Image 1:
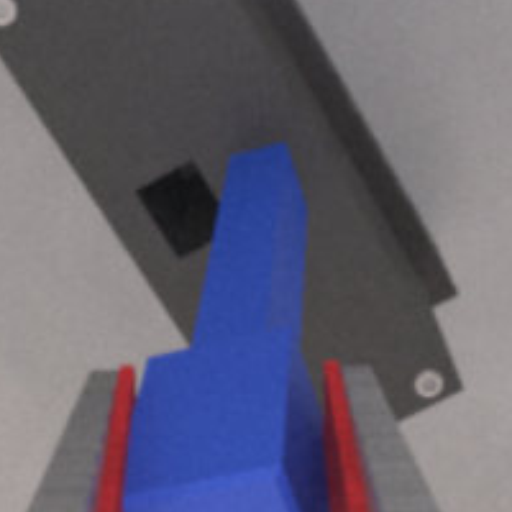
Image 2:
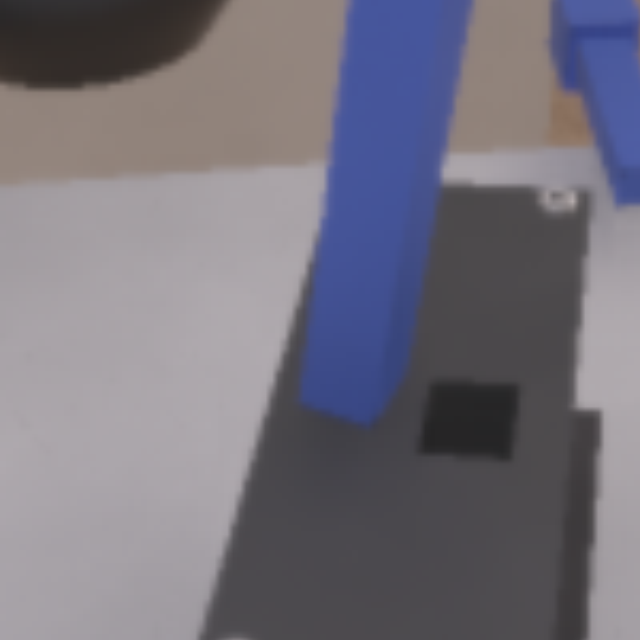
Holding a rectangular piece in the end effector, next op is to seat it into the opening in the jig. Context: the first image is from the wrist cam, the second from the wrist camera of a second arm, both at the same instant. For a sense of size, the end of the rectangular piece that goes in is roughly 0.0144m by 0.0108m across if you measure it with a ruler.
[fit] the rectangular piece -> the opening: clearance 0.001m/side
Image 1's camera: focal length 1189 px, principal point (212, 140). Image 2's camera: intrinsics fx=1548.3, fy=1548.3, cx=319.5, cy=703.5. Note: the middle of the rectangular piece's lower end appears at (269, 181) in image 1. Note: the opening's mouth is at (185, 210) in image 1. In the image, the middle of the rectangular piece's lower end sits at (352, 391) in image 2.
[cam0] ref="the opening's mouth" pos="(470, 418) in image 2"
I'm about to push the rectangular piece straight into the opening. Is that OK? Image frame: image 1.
Not yet. Swing the rectangular piece's back end 5.6° right and 6.4° closer to the camera, pivoting on its tip. Turn it 12.4° counterclockwise, as seen from its back end. Move the rectangular piece 16.0 mm left and 6.0 mm farther from the camera. Then guide it straight in.

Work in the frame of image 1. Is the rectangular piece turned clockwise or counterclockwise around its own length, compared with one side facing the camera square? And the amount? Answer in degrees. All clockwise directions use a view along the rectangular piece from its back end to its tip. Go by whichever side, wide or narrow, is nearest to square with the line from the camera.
counterclockwise, 23.5°

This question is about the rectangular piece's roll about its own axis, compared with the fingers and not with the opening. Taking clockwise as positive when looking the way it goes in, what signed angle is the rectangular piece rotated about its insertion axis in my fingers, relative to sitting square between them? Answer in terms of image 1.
-16.9°

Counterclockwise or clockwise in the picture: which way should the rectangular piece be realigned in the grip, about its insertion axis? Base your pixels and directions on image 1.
clockwise
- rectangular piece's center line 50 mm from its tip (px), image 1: (250, 328)
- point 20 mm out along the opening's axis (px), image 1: (182, 251)
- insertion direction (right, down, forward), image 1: [0.00, -0.31, 0.95]
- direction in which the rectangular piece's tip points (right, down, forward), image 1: [0.10, -0.41, 0.91]
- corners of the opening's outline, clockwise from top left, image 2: (431, 379), (520, 385), (511, 460), (417, 453)
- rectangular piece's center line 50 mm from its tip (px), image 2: (405, 42)
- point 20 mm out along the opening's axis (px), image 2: (475, 295)
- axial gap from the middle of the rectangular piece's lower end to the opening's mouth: 1.3 mm
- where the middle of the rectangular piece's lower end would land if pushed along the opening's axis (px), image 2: (352, 399)
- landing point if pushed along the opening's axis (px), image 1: (268, 178)
